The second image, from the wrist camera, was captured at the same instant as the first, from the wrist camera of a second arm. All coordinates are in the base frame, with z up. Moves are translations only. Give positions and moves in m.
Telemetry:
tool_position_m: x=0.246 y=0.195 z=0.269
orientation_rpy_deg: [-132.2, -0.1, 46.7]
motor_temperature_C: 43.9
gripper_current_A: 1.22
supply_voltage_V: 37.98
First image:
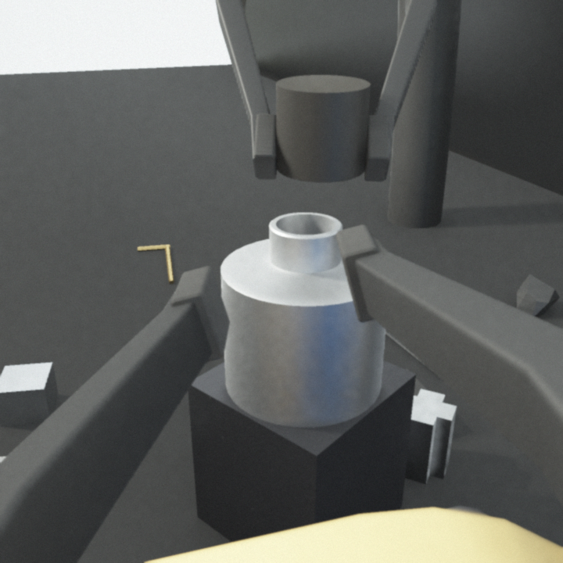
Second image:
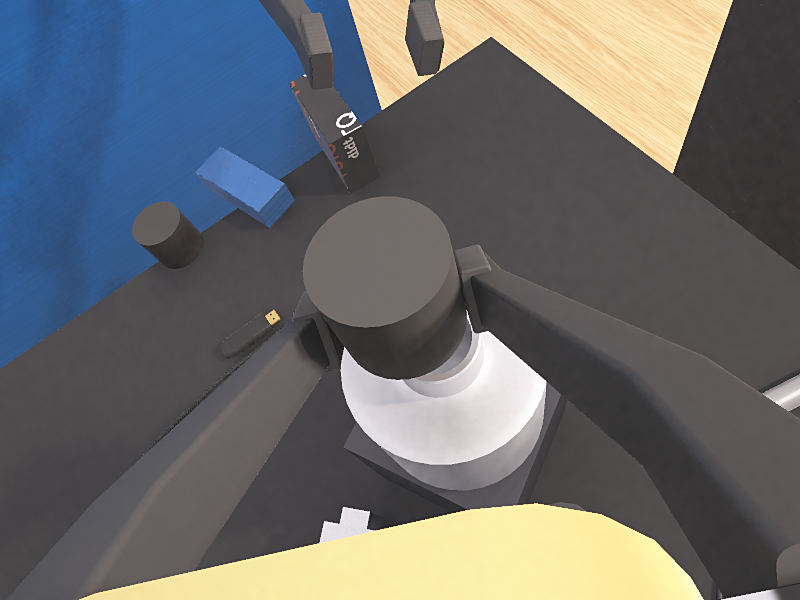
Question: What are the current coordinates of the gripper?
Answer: x=0.246 y=0.195 z=0.269
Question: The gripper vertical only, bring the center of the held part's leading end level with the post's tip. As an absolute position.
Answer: x=0.246 y=0.195 z=0.248
